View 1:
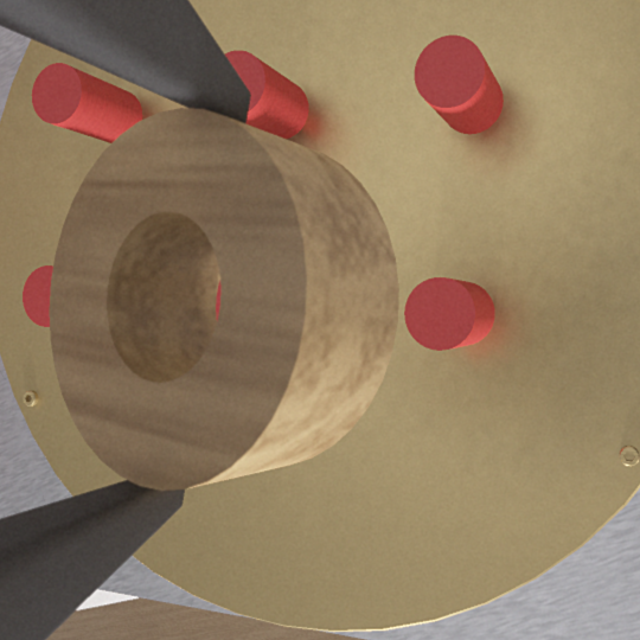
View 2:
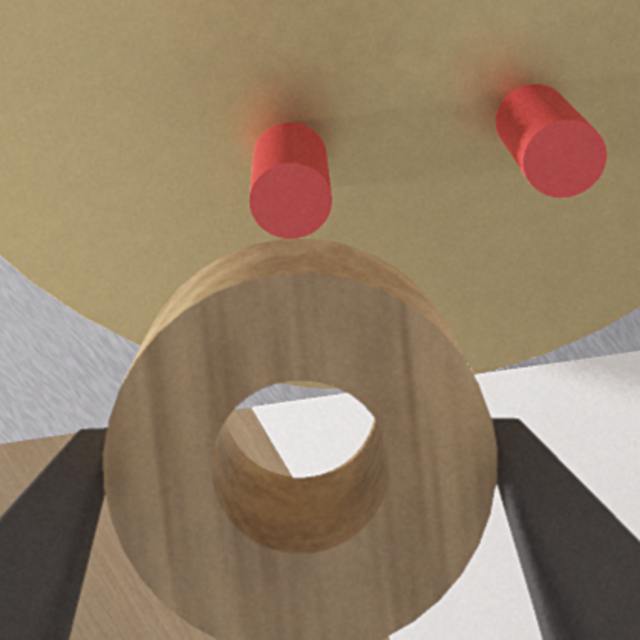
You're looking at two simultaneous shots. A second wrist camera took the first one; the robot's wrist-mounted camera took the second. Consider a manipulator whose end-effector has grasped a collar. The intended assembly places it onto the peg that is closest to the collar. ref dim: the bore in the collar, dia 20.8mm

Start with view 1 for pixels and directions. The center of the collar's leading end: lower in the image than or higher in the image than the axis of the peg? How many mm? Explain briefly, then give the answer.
Leading end at [266, 303], peg at [439, 313]
Gap along the axis ≈ 76.4 mm
Pushed straight on, it lands at [420, 306]
Its miss has a component of 7.2 px toward the top of the picture
Scale that way ≈ 3.95 px/mm
Offset = 7.2 / 3.95 = 1.8 mm
Answer: 1.8 mm higher
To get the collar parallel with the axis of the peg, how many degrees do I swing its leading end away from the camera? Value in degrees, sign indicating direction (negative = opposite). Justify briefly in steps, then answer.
If it were straight, the collar would be seen about 30° from end-on
It's seen about 44° from end-on
Its back end leans 44 - 30 = 14° further from the camera, so its leading end points nearer to the camera
Answer: 14
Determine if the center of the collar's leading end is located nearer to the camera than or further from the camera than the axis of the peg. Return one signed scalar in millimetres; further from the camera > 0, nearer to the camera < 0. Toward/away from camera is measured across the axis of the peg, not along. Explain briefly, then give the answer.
View 1: leading end at [266, 303], peg at [439, 313]
View 2: leading end at [299, 403], peg at [290, 201]
Let g be the gap along the axis, d the offset away from view 1's camera, and s the offset downward in view 1
s ≈ -1.8 mm
In view 1 it looks 25.0 mm out along the axis: 0.27 g + 0.96 d + 0.02 s = 25.0
In view 2 it looks 27.6 mm out along the axis: 0.42 g - 0.89 d + 0.17 s = 27.6
Solving: g = 76.3 mm, d = 4.6 mm
Answer: 4.6
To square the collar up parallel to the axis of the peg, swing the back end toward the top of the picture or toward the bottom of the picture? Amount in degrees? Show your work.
Leading end at [266, 303]
10 mm back along its center line: [212, 300]
If it were straight, that would be at [227, 303]
The difference has a component of 3.0 px toward the top of the picture
At about 7.62 px/mm, that's 3.0 / 7.62 = 0.4 mm
Its back end leans asin(0.4 / 10) = 2° that way, so its leading end points toward the bottom of the picture
Answer: 2° down
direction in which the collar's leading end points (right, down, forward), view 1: [0.49, 0.06, 0.87]
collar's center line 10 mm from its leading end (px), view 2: [300, 436]
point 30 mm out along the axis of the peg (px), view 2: [291, 268]
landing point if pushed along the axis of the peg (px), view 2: [294, 180]
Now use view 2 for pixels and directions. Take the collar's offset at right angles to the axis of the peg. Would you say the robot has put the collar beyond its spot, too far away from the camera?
No
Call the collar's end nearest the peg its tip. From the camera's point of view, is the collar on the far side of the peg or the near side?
The near side
